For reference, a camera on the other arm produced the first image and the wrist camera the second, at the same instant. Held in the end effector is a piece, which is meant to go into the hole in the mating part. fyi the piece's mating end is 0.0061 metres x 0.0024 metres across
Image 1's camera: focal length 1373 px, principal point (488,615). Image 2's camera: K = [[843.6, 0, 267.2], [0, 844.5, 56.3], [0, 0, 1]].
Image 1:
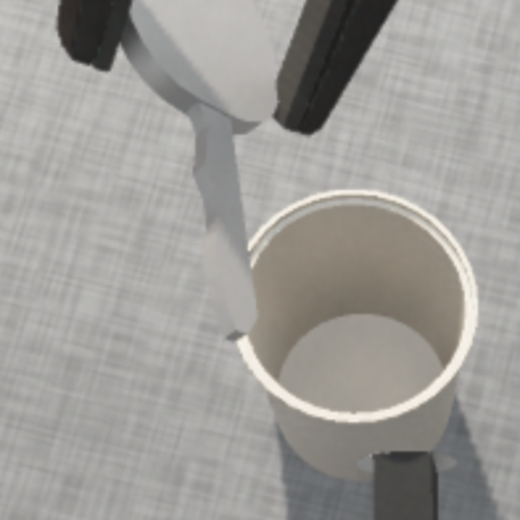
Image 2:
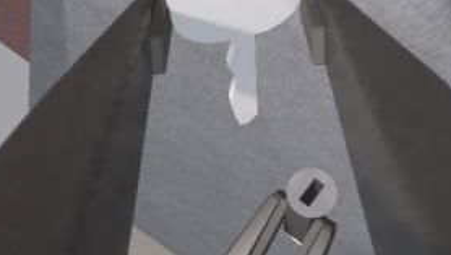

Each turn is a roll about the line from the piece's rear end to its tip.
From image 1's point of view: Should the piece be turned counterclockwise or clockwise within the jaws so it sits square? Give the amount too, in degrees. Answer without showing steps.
counterclockwise, 13°
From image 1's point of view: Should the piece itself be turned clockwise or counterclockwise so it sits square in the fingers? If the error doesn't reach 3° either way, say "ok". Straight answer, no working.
counterclockwise
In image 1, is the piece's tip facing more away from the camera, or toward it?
toward
